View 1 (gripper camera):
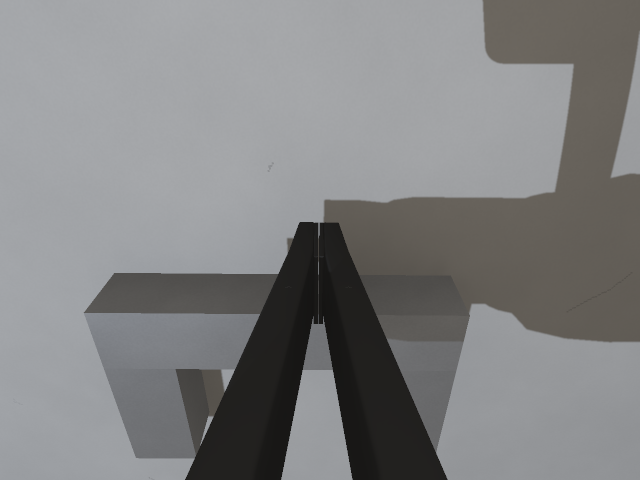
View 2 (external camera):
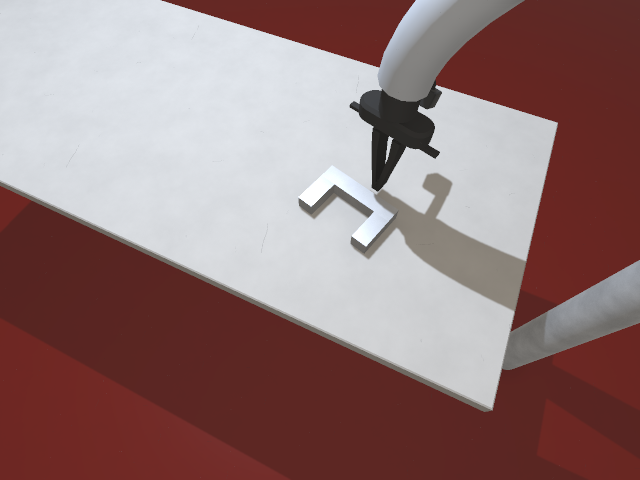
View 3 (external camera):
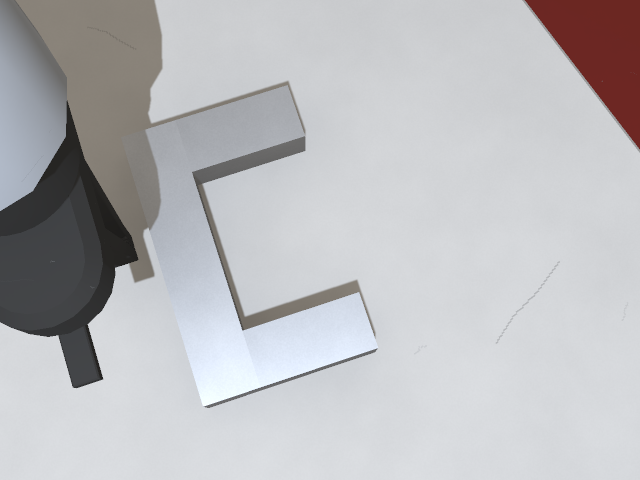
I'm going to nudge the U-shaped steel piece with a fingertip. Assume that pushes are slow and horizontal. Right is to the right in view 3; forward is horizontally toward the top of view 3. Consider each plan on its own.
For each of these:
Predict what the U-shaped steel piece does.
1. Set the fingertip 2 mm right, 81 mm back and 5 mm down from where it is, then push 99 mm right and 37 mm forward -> It slides, and turns counterclockwise by about 35° (seen from above).
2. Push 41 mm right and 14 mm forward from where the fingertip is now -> It slides, and turns clockwise by about 10° (seen from above).
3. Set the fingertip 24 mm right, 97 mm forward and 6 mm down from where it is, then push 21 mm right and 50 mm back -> It slides along with almost no turn.
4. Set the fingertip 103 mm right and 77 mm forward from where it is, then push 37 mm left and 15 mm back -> It slides, and turns counterclockwise by about 15° (seen from above).
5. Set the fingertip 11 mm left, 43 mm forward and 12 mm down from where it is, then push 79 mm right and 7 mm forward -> It slides, and turns clockwise by about 40° (seen from above).
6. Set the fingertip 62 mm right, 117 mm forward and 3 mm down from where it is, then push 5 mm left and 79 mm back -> It slides along with almost no turn.
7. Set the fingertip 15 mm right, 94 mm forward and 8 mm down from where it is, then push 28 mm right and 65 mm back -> It slides along with almost no turn.
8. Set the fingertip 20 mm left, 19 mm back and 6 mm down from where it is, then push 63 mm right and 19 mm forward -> It slides along with almost no turn.
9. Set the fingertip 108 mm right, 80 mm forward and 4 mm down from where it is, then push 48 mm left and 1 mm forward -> It slides, and turns counterclockwise by about 15° (seen from above).
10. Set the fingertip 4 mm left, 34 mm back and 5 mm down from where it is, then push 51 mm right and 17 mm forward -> It slides, and turns counterclockwise by about 10° (seen from above).
